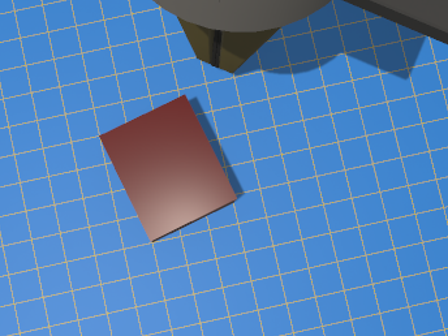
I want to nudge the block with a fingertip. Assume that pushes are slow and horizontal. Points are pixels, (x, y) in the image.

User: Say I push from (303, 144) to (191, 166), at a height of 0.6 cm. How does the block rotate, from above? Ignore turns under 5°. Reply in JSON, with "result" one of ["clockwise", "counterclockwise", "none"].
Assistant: {"result": "none"}
